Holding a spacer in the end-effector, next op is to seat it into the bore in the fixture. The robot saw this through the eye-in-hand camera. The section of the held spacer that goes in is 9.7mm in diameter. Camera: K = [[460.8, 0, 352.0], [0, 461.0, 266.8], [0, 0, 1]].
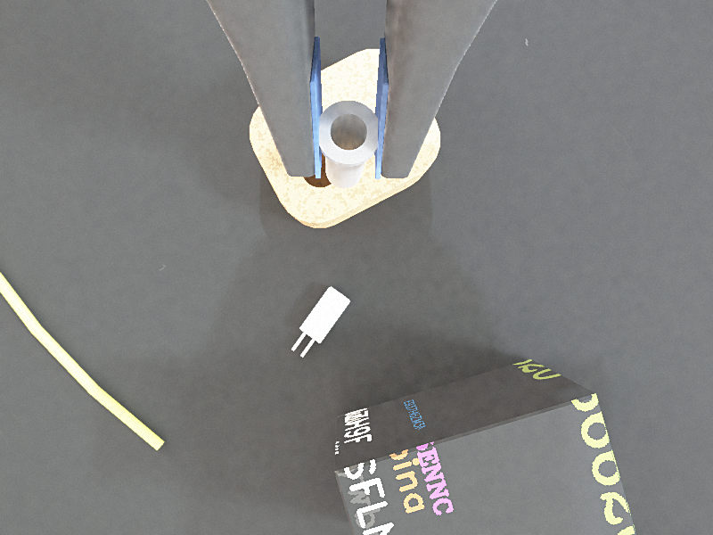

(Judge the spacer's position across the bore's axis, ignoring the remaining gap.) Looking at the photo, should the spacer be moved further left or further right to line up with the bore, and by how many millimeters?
Further left, 6.8 mm

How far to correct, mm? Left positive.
6.8 mm

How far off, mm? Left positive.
-6.8 mm

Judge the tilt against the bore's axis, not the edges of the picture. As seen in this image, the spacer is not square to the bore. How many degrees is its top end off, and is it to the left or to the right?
2.2 degrees, to the right

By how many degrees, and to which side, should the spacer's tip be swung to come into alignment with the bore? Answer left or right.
2.2 degrees, right

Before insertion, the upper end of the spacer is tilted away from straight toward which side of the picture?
Right

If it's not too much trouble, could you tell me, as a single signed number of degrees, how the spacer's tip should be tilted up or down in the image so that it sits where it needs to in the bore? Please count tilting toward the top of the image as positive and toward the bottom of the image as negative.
+3.6°

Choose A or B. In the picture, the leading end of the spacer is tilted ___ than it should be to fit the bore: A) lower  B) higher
A

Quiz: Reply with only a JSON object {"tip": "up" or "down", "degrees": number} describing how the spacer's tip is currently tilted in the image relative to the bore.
{"tip": "down", "degrees": 3.6}

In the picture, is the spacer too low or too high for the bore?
It's too low in the picture.

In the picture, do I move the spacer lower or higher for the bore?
Move it higher in the picture.
